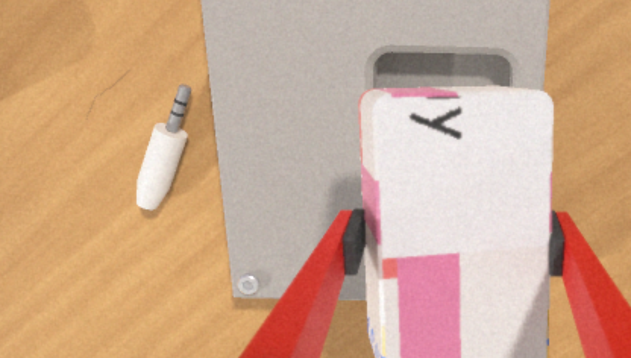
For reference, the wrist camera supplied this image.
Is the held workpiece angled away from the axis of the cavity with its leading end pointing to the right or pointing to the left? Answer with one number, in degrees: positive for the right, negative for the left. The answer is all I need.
-13

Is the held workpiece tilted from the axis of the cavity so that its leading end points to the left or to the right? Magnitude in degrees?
13° left

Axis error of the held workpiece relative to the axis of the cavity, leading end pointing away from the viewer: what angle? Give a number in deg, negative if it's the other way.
10

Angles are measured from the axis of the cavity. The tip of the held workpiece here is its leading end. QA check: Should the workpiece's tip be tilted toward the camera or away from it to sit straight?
The tip should be tilted 10° toward the camera.

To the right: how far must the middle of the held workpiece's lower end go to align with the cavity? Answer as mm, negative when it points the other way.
-0.1
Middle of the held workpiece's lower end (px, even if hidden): [438, 217]
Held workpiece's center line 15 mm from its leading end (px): [454, 234]
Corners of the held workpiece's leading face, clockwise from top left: [360, 91], [508, 88], [506, 328], [371, 342]
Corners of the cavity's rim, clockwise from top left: [371, 52], [514, 56], [502, 266], [375, 263]
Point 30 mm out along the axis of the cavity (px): [438, 205]
